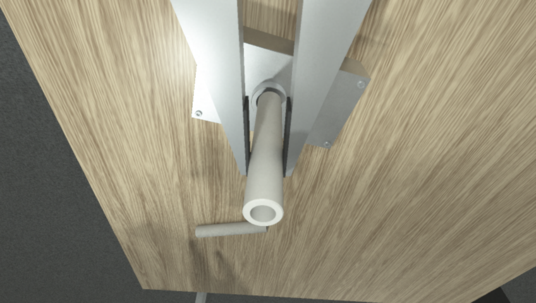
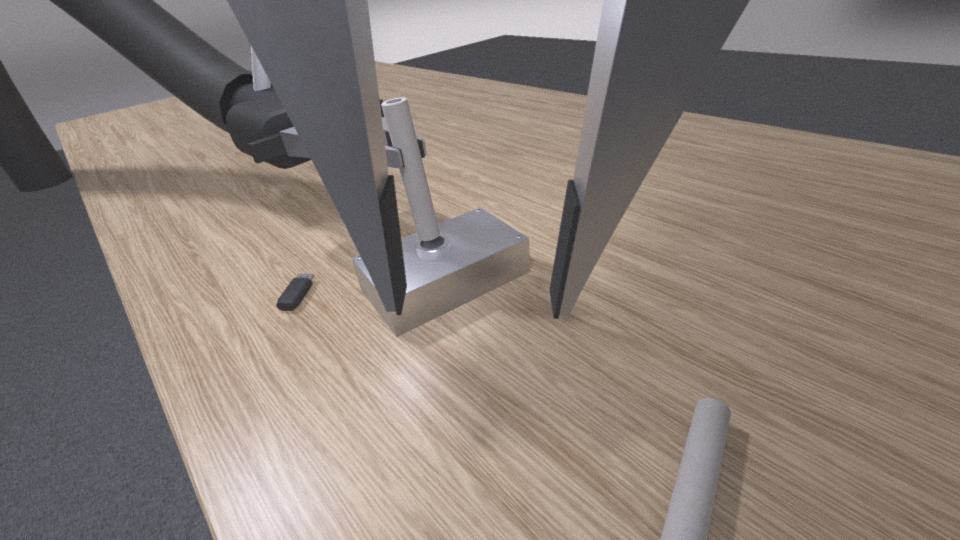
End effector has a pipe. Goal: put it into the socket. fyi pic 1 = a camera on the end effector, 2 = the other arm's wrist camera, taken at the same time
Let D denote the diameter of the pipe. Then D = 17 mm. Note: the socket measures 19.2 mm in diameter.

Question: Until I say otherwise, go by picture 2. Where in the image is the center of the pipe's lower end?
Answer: (429, 235)
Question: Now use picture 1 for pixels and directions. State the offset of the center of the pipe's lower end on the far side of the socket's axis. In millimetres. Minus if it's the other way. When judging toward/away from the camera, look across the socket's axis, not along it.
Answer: -3
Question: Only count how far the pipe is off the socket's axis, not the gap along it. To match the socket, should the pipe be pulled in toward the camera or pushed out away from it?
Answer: Pushed out
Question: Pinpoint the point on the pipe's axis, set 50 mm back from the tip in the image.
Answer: (267, 142)
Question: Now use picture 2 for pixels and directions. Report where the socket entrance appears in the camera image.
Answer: (432, 242)
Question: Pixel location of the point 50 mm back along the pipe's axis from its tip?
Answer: (413, 174)
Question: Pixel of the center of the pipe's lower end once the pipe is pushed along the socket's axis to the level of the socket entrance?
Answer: (430, 240)
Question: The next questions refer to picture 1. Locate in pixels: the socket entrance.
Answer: (268, 103)
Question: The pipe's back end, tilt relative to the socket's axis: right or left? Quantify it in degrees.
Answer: Left, 1°
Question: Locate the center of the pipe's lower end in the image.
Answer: (269, 102)
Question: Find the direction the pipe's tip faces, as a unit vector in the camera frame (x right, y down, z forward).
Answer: [0.03, -0.60, 0.80]
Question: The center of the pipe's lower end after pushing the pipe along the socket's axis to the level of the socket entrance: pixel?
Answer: (269, 99)
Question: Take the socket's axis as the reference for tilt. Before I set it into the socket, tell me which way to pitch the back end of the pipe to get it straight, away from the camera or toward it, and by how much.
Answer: Away from the camera by 4°
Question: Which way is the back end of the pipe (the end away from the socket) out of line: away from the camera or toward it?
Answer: Toward it
